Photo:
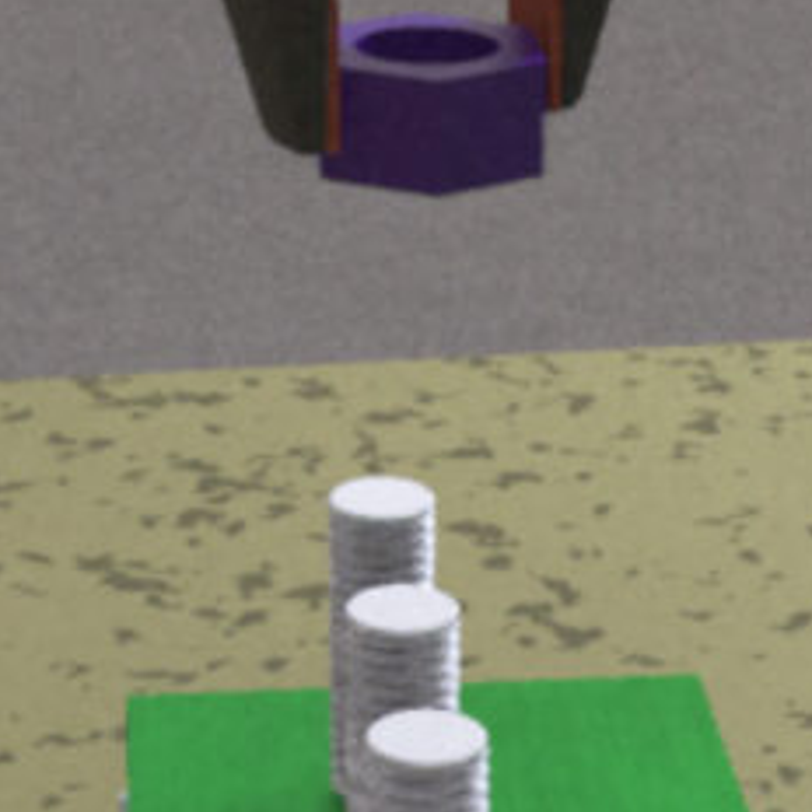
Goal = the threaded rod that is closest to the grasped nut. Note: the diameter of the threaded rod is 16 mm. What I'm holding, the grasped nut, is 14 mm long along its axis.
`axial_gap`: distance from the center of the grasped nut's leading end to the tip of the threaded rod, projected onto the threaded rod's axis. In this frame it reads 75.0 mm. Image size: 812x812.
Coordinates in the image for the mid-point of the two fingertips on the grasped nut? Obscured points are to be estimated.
(425, 124)
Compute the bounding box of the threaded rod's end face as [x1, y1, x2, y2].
[368, 709, 483, 761]
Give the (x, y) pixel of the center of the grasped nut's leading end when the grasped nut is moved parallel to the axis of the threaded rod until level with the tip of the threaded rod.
(426, 736)
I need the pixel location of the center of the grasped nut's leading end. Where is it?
(427, 159)
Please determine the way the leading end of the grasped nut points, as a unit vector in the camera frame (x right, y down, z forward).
[-0.03, 0.90, 0.42]
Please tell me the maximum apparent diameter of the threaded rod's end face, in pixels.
115
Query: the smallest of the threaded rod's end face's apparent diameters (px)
52
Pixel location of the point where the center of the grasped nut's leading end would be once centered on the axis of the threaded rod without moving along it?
(426, 159)
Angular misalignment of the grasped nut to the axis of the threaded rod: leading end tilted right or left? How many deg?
0°
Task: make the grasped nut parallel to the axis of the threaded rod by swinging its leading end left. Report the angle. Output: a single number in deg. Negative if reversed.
0
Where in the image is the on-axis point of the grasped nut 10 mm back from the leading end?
(427, 76)
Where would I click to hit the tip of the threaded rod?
(426, 735)
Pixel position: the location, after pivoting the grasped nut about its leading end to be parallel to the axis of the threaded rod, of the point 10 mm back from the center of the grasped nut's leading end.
(427, 76)
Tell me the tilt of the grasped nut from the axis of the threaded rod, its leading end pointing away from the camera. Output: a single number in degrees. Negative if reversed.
0
